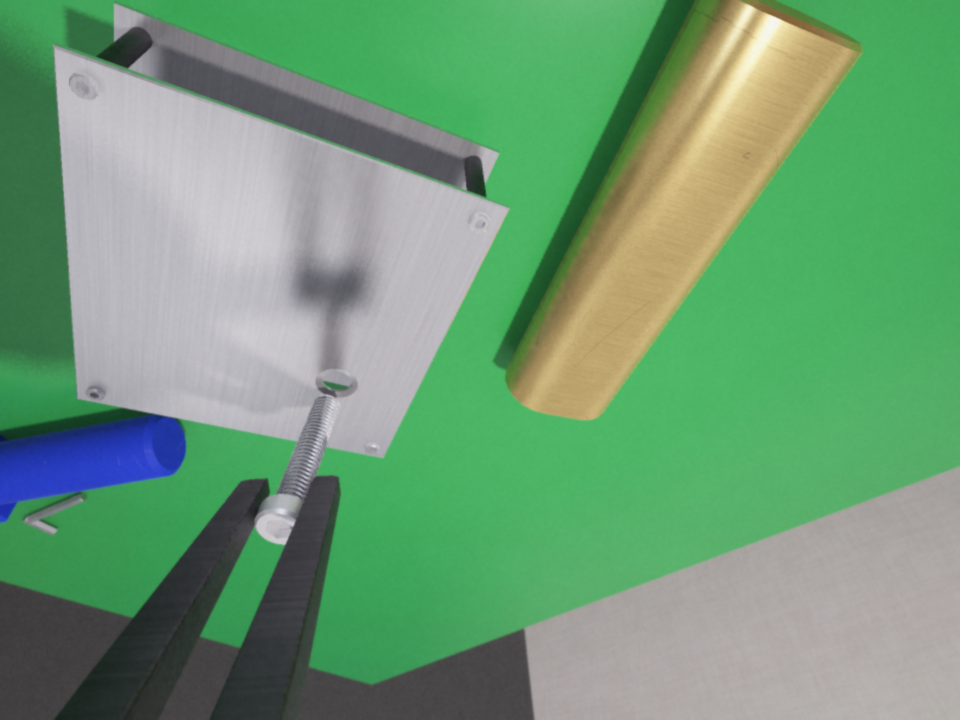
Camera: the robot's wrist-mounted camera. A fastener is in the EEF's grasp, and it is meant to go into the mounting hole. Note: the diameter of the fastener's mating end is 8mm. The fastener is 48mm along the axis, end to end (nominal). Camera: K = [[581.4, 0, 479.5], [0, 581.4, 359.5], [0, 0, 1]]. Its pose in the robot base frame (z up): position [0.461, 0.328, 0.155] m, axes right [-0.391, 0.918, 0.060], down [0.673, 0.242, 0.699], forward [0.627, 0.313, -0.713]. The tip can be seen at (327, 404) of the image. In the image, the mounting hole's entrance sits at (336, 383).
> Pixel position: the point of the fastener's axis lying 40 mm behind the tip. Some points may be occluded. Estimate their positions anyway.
(289, 503)
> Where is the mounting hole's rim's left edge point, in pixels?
(321, 381)
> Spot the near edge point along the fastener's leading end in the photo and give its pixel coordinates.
(328, 394)
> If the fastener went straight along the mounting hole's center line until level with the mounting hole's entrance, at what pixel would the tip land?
(328, 395)
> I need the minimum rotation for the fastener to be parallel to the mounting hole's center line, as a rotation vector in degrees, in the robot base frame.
[-8, 9, 0]
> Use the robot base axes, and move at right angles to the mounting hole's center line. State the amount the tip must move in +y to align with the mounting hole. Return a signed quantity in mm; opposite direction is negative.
1.2
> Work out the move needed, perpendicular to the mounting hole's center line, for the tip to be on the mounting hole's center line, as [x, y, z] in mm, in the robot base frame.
[-6.0, 1.2, 0.0]
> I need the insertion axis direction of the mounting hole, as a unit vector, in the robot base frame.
[0.00, 0.00, -1.00]
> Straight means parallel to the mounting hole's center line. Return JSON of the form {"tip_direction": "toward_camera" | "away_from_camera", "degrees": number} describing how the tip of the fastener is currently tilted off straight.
{"tip_direction": "away_from_camera", "degrees": 9.7}
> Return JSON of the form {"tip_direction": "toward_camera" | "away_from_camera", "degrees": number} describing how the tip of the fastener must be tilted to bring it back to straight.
{"tip_direction": "toward_camera", "degrees": 9.7}
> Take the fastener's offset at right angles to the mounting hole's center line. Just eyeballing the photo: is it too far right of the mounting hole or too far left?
It's too far left.
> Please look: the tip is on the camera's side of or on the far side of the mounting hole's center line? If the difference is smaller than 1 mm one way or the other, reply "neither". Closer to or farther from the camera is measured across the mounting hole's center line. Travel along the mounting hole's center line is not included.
Far side
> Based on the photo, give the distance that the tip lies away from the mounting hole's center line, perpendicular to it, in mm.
6.1 mm
